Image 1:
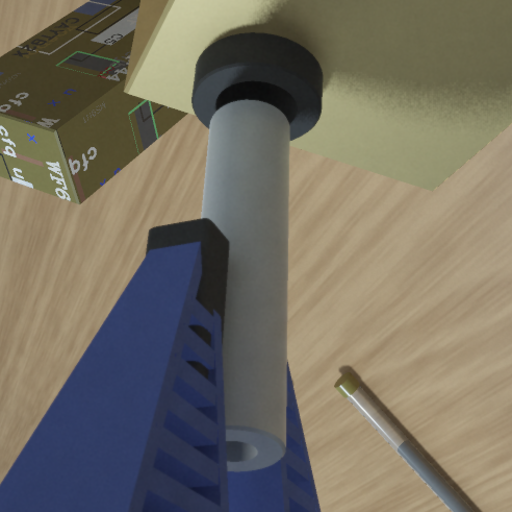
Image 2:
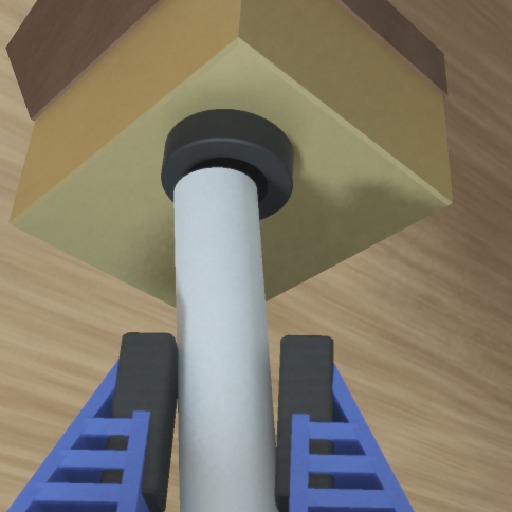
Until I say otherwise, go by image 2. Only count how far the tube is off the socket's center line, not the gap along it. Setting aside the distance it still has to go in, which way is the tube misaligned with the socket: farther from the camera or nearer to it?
Nearer
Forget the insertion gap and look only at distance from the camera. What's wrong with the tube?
Too close to the camera.
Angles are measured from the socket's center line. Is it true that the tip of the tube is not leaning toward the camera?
No
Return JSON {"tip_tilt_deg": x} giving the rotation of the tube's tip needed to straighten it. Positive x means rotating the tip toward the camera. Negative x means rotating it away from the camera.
{"tip_tilt_deg": -4}
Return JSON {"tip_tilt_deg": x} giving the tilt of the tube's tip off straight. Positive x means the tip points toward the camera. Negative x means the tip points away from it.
{"tip_tilt_deg": 4}
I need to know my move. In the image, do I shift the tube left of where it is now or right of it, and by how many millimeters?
Right of it, 1.8 mm
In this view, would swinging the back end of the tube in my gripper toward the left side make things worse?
No
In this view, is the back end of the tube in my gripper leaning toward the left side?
No
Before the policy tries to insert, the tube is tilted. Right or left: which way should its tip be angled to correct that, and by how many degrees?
Right, 7 degrees
